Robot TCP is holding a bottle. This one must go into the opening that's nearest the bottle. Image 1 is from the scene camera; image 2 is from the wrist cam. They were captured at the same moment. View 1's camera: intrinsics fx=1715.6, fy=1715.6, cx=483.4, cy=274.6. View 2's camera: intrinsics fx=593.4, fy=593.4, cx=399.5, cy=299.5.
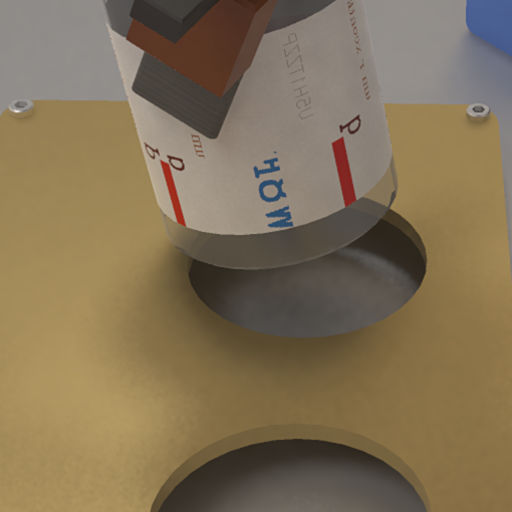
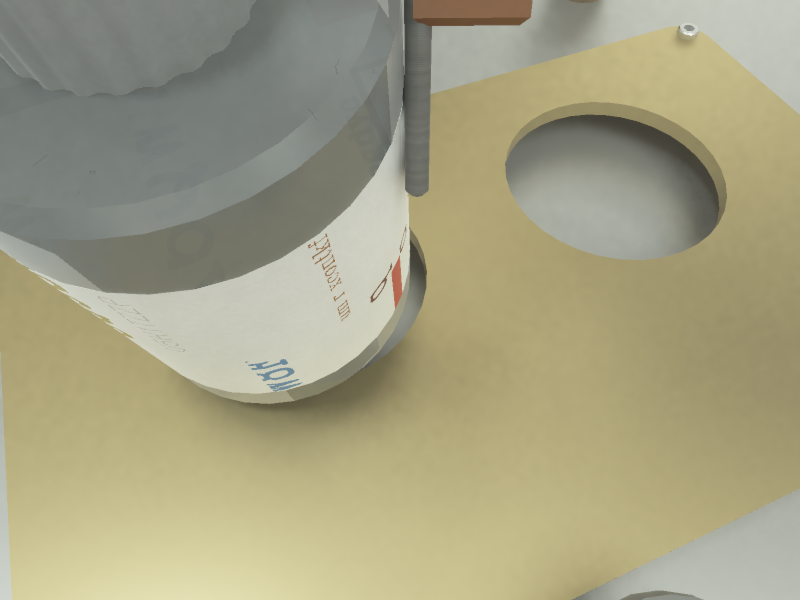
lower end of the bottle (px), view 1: (283, 207)
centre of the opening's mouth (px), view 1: (307, 259)
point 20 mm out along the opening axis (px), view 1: (305, 194)
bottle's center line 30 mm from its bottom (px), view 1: (257, 99)
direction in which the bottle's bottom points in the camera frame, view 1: [0.13, 0.82, 0.56]
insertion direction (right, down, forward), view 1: [-0.04, 0.78, 0.63]
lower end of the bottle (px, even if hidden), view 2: (279, 275)
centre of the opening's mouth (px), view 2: (306, 275)
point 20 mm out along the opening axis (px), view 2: (292, 221)
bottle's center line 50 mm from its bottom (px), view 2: (202, 131)
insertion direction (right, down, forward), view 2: [0.01, 0.54, 0.84]
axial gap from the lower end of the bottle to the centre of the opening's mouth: 11.3 mm
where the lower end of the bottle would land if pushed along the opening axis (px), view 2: (288, 303)
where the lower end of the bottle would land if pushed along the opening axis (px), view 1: (284, 243)
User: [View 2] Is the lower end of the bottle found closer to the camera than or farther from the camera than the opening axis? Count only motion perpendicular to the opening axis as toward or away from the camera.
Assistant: closer
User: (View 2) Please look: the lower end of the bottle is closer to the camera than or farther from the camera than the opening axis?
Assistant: closer
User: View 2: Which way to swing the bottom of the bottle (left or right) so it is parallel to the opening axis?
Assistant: left
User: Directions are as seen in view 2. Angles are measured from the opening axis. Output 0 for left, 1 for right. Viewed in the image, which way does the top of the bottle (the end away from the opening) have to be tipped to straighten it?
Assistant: 1
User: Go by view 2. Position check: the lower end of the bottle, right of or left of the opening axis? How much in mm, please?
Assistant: left, 6.0 mm
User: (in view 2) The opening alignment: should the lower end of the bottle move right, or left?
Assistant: right
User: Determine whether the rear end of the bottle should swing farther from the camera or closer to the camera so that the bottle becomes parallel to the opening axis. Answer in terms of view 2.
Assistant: farther
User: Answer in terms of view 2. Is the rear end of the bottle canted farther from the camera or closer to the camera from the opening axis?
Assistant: closer
